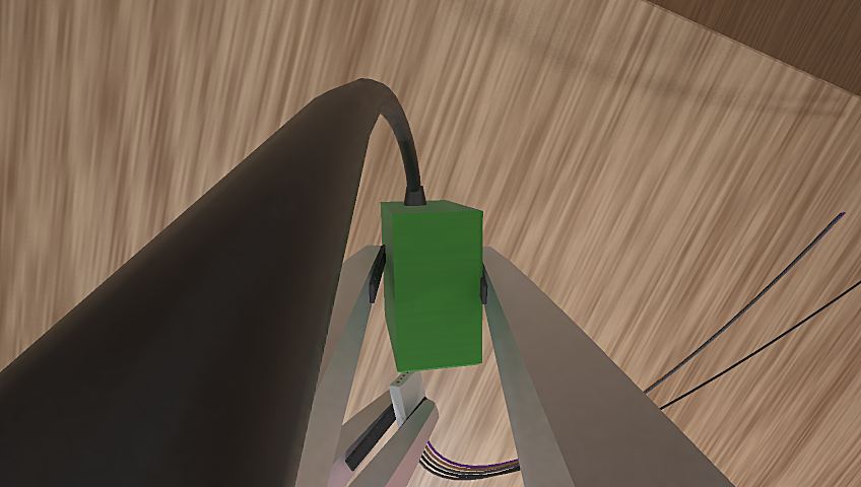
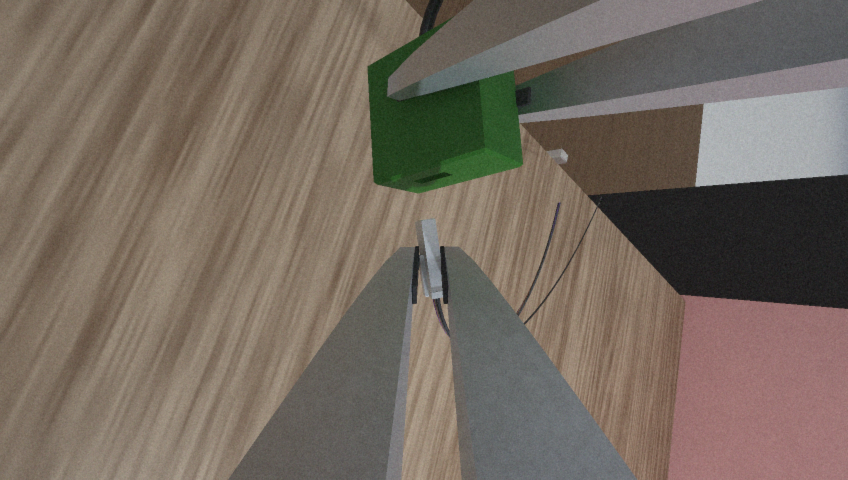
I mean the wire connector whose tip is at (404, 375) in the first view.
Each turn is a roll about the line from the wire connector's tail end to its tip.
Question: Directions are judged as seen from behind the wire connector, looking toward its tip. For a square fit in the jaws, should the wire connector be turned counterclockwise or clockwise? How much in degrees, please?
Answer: 11 deg counterclockwise
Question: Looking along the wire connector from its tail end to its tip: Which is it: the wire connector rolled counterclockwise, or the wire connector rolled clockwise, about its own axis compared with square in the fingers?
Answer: clockwise
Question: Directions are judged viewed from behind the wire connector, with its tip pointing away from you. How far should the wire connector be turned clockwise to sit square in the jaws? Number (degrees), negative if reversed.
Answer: -11
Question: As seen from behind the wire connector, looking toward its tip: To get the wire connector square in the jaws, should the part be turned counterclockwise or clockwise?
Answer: counterclockwise
